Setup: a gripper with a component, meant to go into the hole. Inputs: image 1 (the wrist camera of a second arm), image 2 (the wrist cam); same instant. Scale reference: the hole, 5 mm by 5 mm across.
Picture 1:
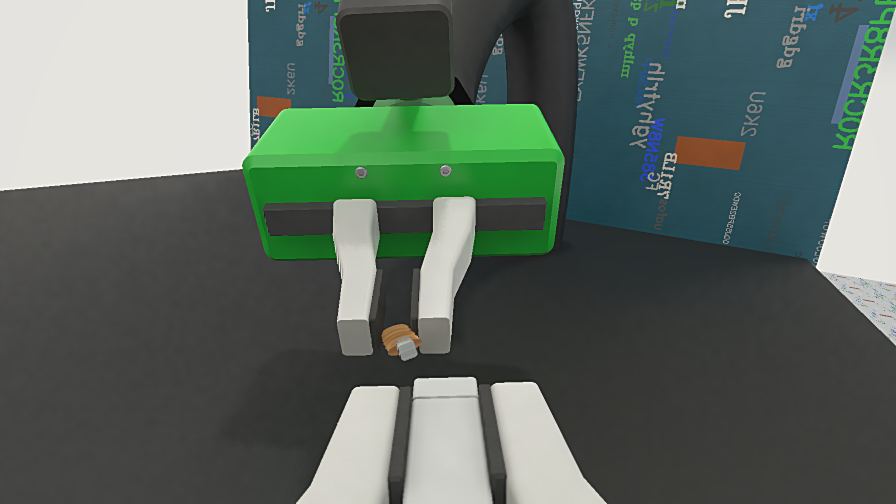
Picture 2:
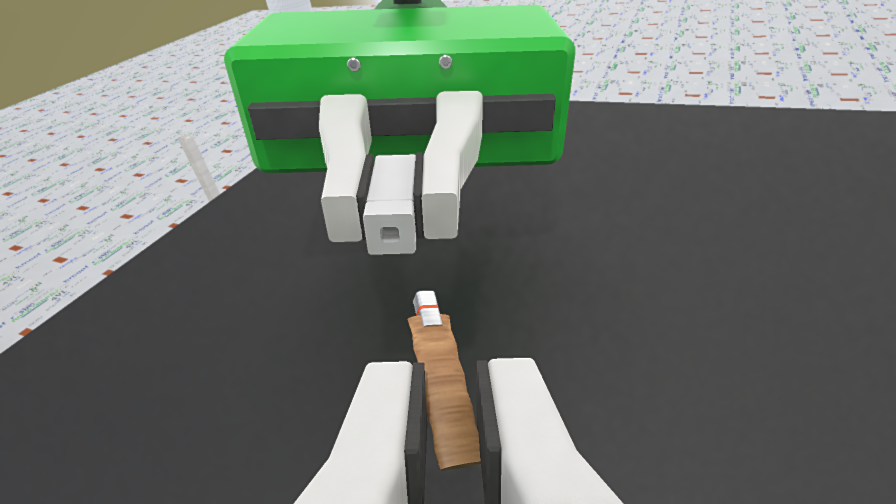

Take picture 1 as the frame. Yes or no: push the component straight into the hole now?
No. Tilt the component's tail end 10.0° right and 17.6° towards the camera, pivoting on its tip. Twist it 15.4° counterclockwise, as seen from its tail end. Move the component 0.95 cm right and 0.09 cm towards the camera. Then guide it straight in.
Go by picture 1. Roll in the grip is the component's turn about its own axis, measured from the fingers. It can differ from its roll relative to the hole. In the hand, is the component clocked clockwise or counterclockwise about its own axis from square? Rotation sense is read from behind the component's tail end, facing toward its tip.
clockwise
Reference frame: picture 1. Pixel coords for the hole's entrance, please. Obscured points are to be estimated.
(445, 405)
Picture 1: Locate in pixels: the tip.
(407, 351)
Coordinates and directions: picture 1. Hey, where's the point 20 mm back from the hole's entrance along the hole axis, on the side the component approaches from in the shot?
(444, 358)
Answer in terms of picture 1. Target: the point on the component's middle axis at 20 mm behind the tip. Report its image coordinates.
(399, 338)
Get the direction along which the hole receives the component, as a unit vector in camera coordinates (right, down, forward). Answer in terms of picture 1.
[0.02, 0.28, -0.96]
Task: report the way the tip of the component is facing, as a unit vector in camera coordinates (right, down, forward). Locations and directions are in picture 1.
[0.21, -0.01, -0.98]
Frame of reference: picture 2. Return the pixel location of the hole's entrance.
(389, 234)
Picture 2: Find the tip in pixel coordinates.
(423, 296)
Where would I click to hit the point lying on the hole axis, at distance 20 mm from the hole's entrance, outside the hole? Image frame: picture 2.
(383, 283)
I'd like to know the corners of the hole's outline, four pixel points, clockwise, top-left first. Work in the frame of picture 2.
(379, 227), (398, 226), (399, 242), (381, 242)
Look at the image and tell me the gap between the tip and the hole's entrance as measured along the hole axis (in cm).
2.46
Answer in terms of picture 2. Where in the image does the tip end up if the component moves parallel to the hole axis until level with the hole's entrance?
(425, 233)
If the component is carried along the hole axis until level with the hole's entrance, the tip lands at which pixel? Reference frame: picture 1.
(400, 406)
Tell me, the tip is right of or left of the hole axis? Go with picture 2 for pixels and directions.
right
